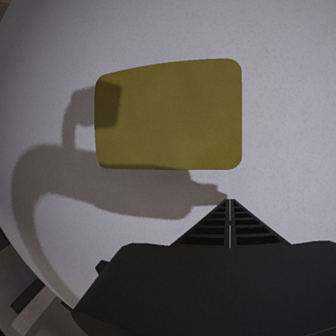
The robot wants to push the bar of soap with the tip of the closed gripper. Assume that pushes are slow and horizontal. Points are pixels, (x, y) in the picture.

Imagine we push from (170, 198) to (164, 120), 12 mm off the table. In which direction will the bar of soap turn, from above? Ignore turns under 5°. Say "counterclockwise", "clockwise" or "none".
none
